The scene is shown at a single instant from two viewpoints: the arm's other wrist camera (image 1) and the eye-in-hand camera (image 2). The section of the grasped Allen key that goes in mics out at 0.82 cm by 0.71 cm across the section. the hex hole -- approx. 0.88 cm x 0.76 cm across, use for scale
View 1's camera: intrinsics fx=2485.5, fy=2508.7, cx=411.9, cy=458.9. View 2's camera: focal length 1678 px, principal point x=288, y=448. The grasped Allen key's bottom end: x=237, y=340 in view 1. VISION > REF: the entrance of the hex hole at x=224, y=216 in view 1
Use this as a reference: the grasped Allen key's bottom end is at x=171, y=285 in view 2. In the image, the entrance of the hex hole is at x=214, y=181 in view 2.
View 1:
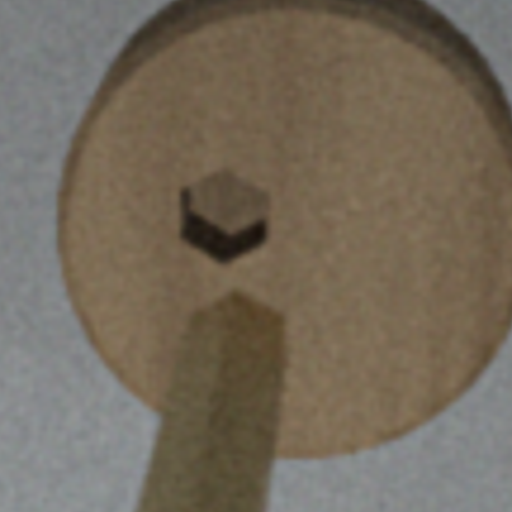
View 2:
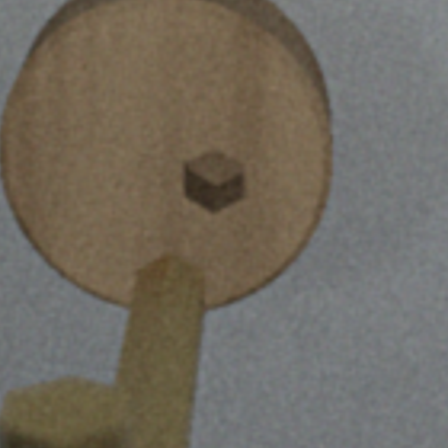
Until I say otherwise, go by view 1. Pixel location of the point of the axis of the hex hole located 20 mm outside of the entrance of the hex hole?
x=207, y=284

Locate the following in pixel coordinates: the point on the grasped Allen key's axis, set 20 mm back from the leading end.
x=219, y=434

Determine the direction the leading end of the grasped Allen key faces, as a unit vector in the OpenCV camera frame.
[0.00, -0.35, 0.94]

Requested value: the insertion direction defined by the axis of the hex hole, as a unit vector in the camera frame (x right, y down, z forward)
[0.00, -0.35, 0.94]

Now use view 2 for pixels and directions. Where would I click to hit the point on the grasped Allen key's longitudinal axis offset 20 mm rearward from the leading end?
x=158, y=370

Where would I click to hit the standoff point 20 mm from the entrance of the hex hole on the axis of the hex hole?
x=206, y=243

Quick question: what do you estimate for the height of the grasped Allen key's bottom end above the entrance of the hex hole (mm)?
33 mm

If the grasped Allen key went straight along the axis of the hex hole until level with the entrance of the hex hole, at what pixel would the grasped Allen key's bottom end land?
x=188, y=177

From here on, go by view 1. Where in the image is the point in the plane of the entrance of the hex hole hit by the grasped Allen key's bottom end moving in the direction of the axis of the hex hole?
x=261, y=221

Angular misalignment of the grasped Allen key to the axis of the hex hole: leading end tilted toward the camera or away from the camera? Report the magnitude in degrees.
0 degrees

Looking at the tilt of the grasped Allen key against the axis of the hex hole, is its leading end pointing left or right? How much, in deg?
0 degrees

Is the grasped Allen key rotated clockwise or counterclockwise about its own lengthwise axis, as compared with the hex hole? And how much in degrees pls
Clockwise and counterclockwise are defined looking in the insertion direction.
counterclockwise, 3 degrees
